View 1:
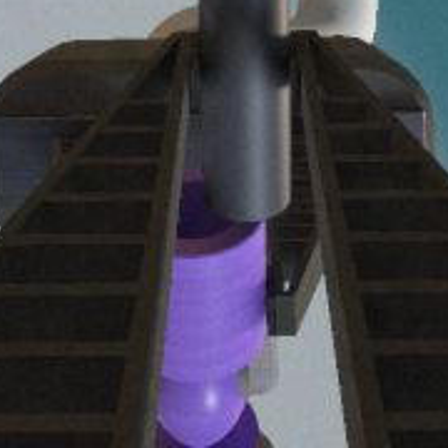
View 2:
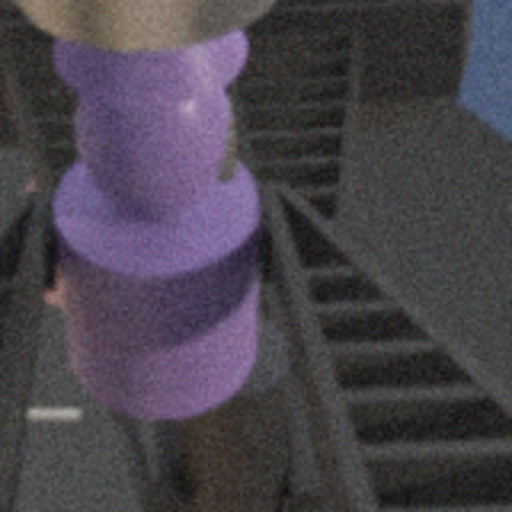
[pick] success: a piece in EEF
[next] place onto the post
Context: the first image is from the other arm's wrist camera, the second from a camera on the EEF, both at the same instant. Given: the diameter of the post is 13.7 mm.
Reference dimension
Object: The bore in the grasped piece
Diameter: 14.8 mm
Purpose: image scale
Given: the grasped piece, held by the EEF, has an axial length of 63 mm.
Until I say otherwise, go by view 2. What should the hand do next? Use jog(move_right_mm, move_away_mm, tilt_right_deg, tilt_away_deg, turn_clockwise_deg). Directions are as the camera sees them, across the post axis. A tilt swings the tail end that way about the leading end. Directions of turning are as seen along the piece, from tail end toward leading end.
jog(8.4, 0.6, 0, 1, 0)
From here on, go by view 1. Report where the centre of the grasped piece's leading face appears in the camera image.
[193, 208]
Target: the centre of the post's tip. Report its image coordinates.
[246, 195]
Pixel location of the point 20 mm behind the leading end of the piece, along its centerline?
[196, 314]
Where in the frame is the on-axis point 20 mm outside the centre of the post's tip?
[248, 303]
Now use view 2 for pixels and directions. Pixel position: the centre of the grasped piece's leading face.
[161, 341]
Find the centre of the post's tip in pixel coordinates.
[231, 351]
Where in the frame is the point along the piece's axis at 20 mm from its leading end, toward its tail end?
[156, 217]
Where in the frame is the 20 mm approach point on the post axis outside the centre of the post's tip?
[231, 226]
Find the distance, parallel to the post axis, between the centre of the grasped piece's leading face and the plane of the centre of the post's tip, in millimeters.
2 mm
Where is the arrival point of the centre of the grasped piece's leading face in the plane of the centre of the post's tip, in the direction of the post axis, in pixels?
[162, 356]
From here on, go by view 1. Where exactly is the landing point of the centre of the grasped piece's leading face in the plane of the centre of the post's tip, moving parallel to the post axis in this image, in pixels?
[192, 195]
